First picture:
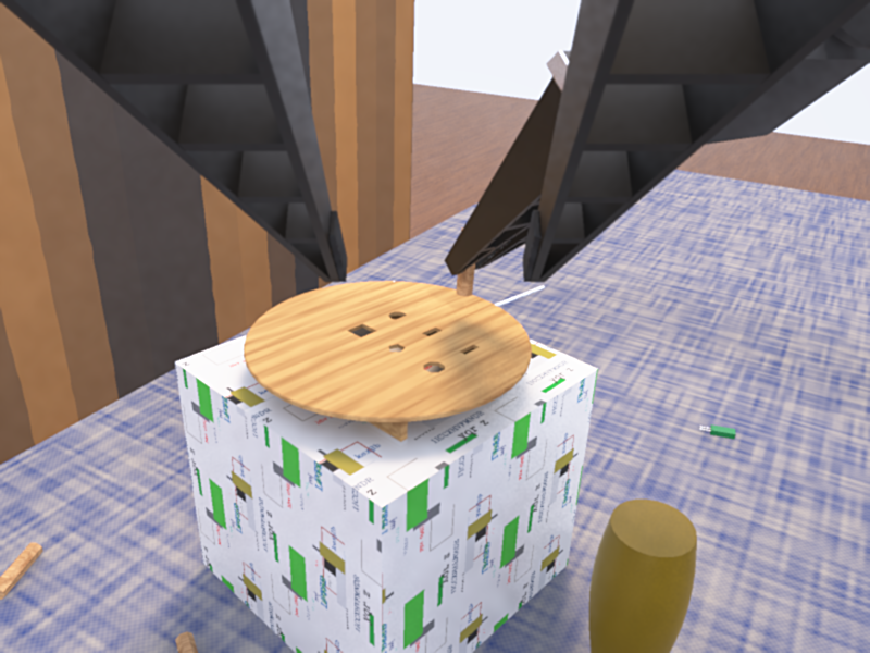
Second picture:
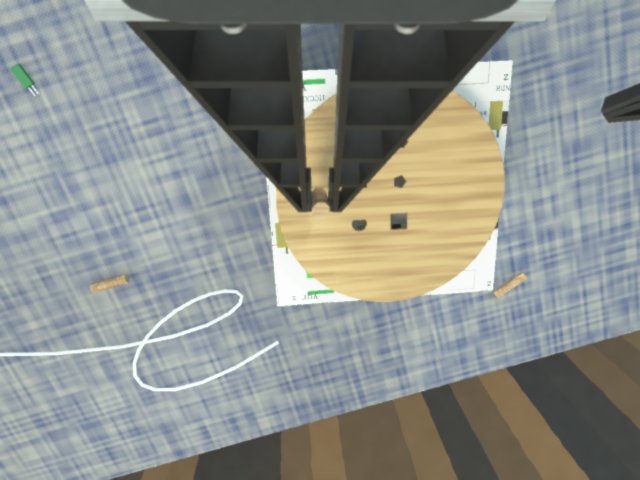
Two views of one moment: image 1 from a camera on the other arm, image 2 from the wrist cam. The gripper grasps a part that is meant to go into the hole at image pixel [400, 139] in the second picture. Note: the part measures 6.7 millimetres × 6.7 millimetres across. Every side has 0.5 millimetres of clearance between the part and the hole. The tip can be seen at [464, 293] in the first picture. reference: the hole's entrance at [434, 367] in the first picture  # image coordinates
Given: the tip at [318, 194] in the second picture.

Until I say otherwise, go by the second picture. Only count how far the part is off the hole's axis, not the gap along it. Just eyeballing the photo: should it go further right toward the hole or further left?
It should go further right.
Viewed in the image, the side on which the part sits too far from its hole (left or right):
Left
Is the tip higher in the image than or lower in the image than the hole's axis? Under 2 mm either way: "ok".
lower
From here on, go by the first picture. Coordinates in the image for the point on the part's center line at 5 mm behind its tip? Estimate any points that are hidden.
[465, 281]
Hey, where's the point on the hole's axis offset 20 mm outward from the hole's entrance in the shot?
[436, 318]
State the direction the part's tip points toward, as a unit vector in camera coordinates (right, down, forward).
[-0.07, 0.89, 0.44]
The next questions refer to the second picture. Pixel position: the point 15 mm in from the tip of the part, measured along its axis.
[320, 202]
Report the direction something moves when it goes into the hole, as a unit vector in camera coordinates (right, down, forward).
[-0.07, -0.34, 0.94]
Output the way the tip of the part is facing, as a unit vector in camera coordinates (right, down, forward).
[-0.04, -0.33, 0.94]
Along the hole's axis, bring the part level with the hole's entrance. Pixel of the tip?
[317, 189]
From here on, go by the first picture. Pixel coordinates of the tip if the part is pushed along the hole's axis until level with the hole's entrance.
[462, 316]
